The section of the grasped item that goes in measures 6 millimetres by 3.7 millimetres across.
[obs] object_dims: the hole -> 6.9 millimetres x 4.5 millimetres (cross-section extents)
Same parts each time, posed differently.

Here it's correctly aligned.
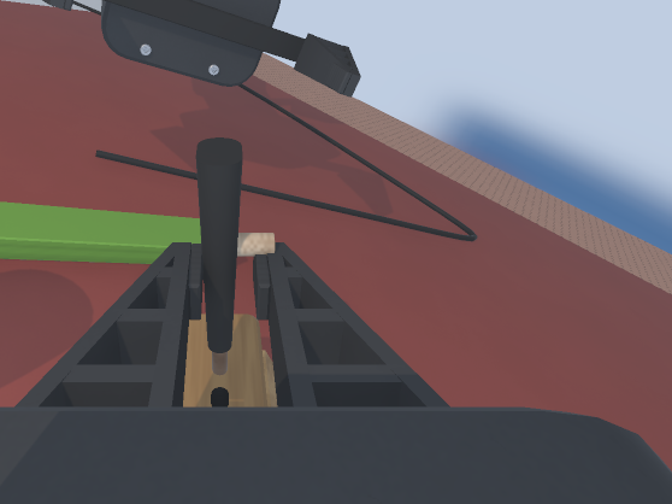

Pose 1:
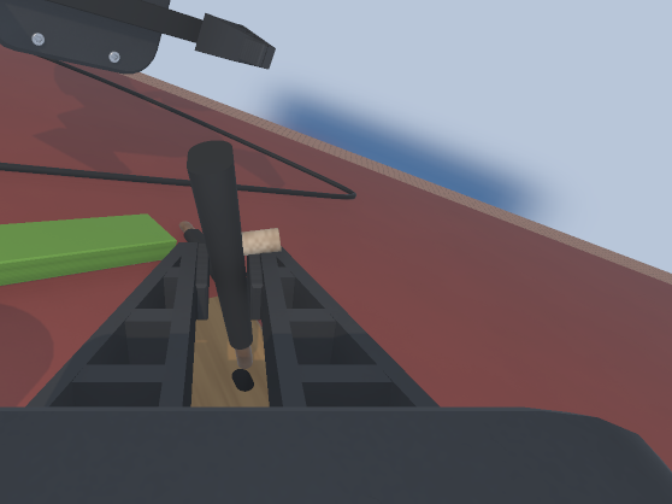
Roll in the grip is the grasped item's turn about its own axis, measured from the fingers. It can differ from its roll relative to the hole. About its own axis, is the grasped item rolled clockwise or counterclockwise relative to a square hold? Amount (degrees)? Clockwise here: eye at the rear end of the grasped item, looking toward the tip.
counterclockwise, 1 degree
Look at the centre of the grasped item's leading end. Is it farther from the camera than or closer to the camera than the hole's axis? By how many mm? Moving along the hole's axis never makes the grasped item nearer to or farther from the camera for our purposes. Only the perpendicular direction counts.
farther, 4 mm
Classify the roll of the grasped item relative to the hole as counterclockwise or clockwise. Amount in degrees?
clockwise, 19 degrees
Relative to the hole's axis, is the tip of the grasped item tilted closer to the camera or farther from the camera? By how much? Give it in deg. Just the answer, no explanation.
farther, 4 degrees

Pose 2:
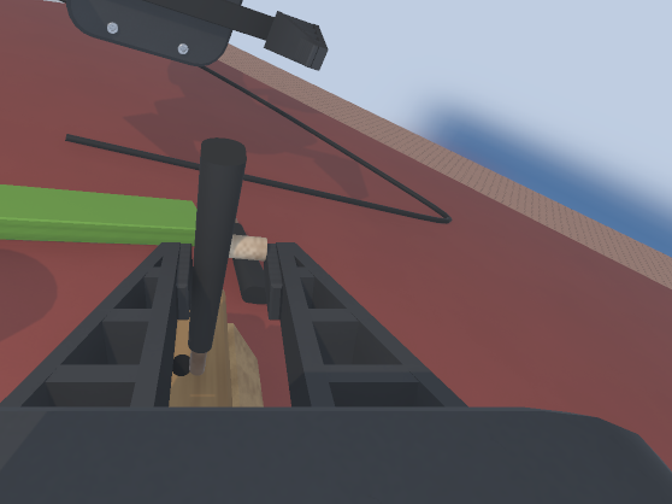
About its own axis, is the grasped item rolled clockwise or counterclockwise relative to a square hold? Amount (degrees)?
0 degrees
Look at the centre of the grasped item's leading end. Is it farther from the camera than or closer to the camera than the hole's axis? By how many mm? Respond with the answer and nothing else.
closer, 2 mm
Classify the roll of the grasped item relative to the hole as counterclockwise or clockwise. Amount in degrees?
clockwise, 2 degrees
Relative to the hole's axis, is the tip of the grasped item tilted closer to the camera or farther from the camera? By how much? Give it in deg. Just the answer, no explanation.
0 degrees

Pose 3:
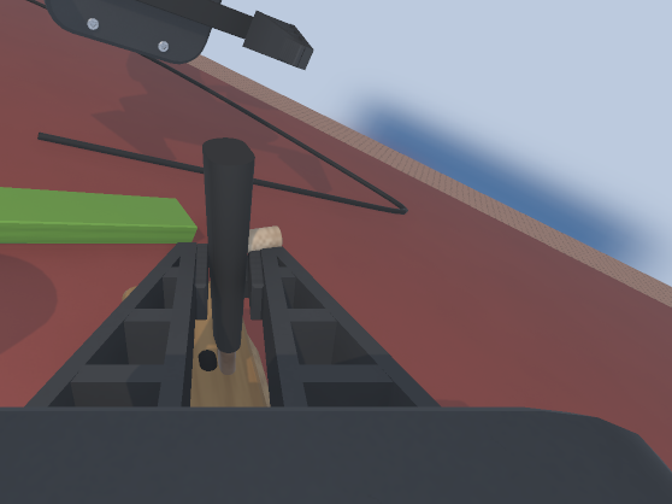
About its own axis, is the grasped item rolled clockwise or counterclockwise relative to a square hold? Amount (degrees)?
counterclockwise, 14 degrees
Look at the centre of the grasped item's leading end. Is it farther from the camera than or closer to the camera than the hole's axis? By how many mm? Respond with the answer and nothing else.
closer, 4 mm
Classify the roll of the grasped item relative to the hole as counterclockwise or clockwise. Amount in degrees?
counterclockwise, 5 degrees
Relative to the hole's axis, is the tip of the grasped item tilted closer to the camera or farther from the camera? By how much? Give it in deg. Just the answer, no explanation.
0 degrees

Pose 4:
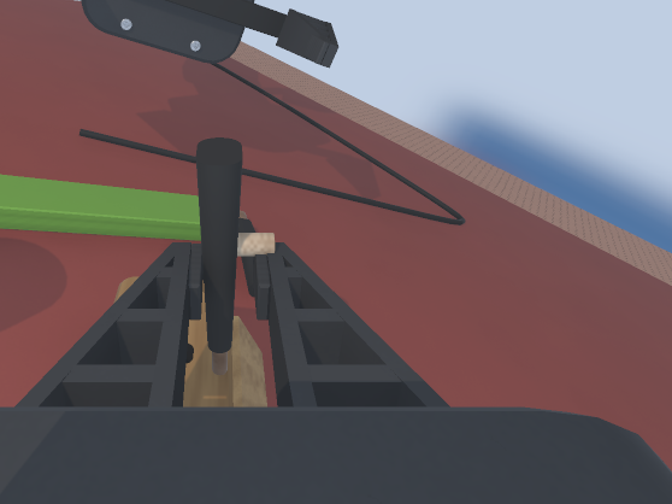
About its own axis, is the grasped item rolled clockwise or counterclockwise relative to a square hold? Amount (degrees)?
0 degrees
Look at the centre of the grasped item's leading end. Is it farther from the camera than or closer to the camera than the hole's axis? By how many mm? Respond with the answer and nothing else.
closer, 5 mm
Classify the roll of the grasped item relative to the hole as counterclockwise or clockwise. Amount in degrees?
0 degrees
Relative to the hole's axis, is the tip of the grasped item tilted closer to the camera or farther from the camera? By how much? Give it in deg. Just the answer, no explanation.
0 degrees

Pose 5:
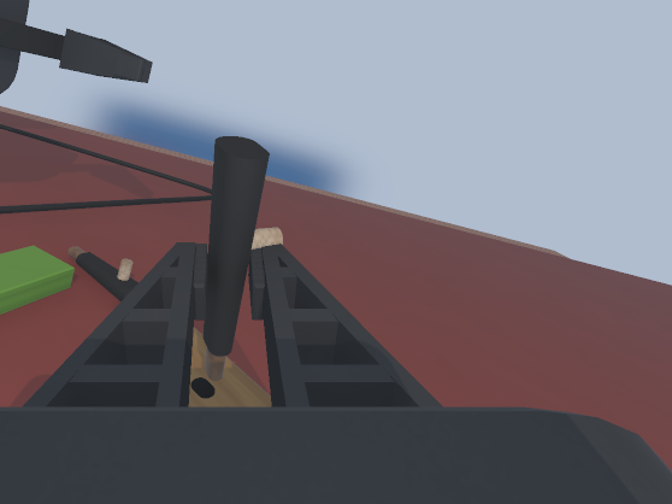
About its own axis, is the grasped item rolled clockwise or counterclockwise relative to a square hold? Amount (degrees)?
counterclockwise, 20 degrees
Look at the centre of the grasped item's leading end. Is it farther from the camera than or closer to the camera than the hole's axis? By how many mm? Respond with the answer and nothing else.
closer, 2 mm
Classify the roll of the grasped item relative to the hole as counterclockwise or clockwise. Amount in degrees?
clockwise, 21 degrees
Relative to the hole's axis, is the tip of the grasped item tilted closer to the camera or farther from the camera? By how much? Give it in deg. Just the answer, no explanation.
closer, 3 degrees

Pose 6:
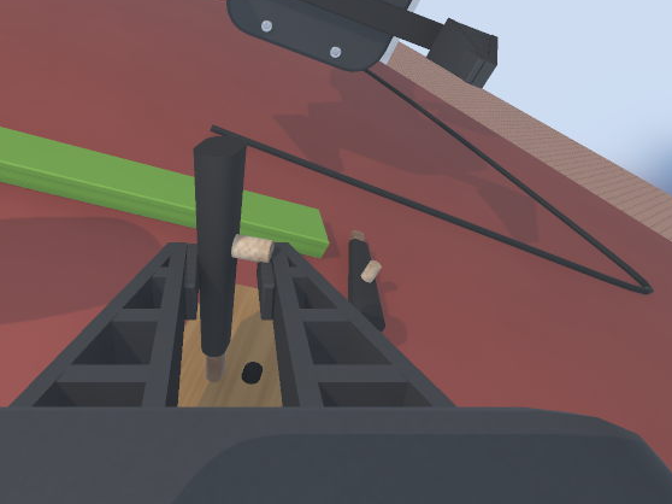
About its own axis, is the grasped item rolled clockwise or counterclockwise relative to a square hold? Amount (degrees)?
clockwise, 19 degrees
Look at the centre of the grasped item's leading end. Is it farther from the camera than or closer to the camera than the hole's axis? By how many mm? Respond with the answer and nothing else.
closer, 2 mm
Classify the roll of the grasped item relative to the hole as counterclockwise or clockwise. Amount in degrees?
0 degrees
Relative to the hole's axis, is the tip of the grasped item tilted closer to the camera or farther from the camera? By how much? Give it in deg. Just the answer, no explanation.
closer, 5 degrees

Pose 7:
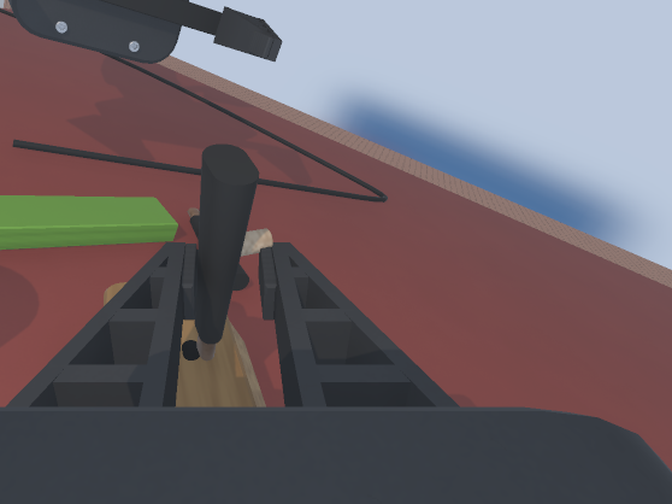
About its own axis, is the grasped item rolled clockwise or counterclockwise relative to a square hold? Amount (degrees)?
counterclockwise, 20 degrees
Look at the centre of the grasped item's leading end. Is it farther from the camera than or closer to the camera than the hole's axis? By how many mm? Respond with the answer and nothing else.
closer, 1 mm
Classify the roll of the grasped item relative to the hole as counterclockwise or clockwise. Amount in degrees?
counterclockwise, 8 degrees
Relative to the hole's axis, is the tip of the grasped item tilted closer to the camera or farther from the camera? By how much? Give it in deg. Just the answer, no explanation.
farther, 9 degrees
